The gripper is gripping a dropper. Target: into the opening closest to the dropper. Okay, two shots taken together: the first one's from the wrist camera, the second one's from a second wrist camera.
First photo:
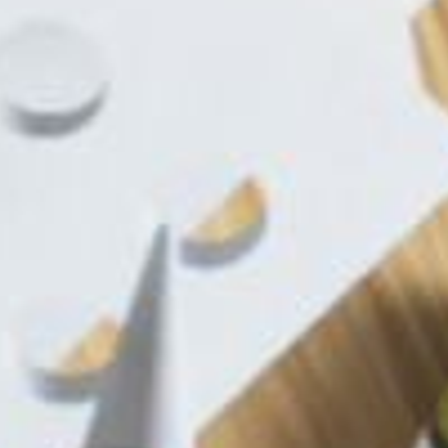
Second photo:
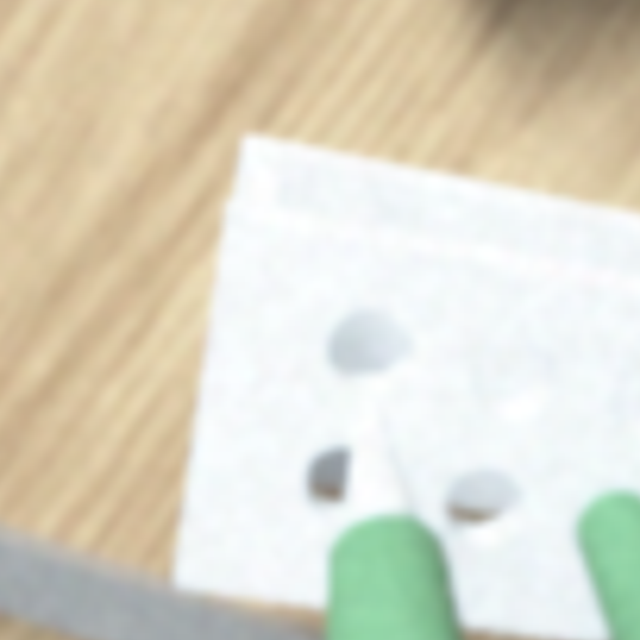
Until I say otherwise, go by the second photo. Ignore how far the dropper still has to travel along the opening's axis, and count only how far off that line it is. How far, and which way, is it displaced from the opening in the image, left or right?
1 mm left
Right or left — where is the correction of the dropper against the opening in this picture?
Right
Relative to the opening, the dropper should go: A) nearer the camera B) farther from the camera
A
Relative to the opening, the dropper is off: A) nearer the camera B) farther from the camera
B
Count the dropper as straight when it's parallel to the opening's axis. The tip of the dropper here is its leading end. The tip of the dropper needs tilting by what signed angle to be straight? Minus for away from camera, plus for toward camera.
-1.7°
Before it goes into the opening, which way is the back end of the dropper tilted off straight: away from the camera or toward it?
The back end is tilted 1.7° away from the camera.
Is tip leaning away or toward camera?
toward
